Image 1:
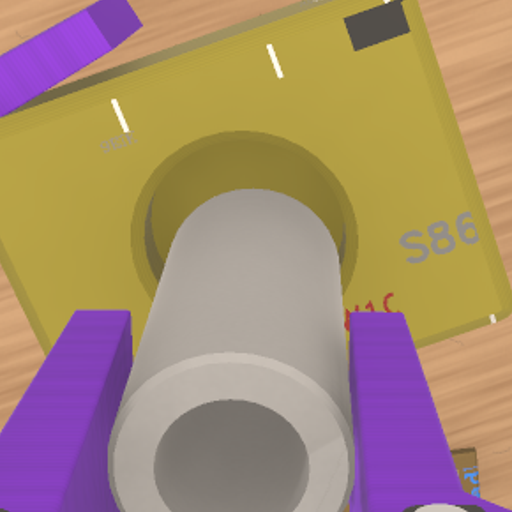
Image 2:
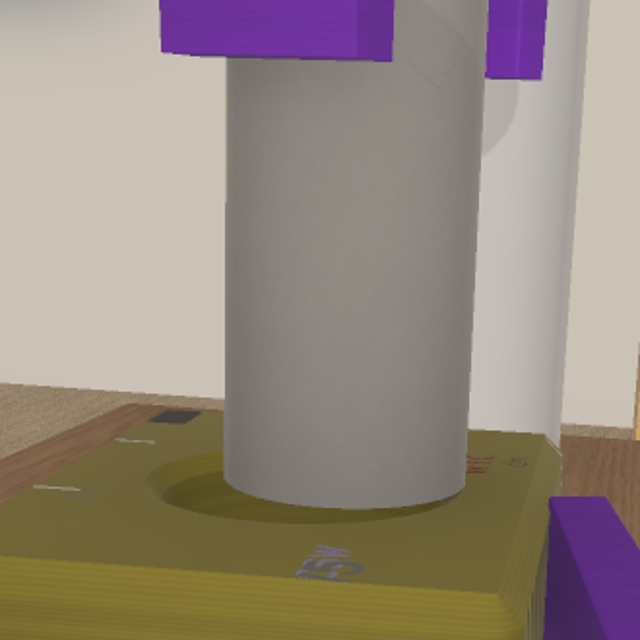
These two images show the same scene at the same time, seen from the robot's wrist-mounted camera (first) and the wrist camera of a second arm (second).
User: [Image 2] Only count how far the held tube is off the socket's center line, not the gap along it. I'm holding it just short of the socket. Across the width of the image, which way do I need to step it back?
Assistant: To the left.
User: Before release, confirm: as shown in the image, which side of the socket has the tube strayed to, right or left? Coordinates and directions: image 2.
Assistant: Right
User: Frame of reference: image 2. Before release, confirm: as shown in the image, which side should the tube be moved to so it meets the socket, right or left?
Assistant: Left
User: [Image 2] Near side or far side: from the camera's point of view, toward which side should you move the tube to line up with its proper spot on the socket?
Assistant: Far side
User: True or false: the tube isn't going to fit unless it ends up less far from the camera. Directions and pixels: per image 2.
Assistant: False
